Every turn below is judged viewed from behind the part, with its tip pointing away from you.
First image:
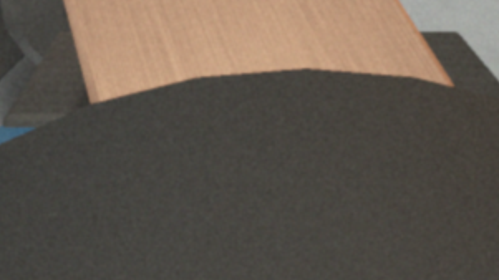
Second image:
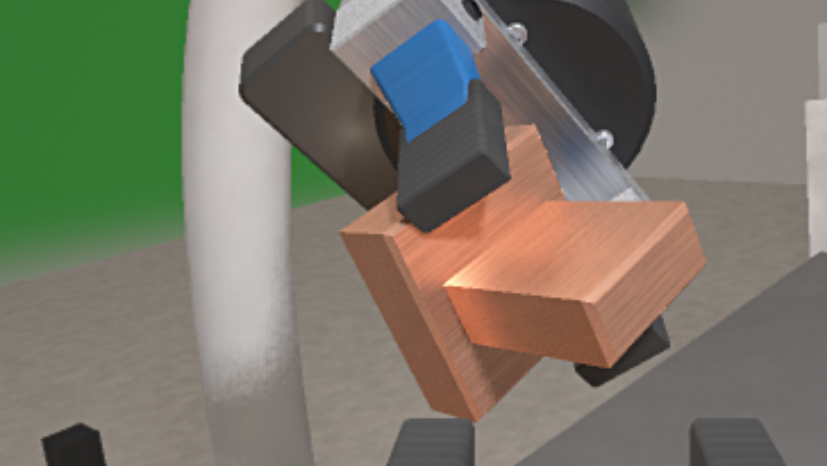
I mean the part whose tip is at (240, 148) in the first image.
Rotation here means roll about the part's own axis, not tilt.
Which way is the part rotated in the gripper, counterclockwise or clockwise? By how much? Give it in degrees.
counterclockwise, 22.1°

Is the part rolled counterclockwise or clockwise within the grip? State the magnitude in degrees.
counterclockwise, 22.1°
